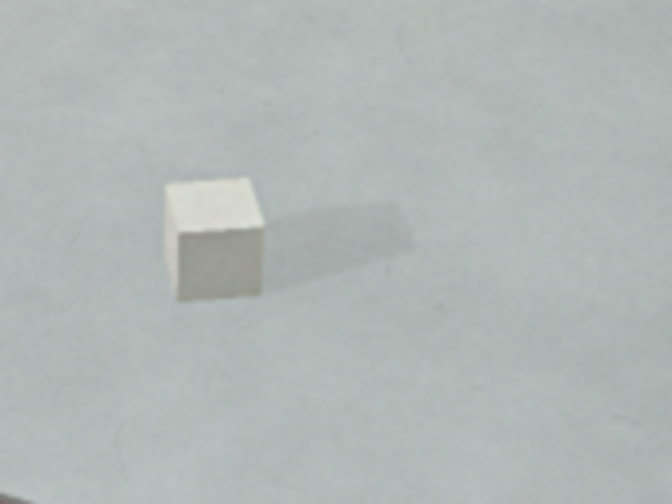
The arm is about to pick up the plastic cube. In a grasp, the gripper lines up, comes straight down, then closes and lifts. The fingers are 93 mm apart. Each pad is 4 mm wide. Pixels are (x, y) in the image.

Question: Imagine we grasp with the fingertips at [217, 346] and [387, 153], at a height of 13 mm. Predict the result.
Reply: The fingers miss it, and close on air.
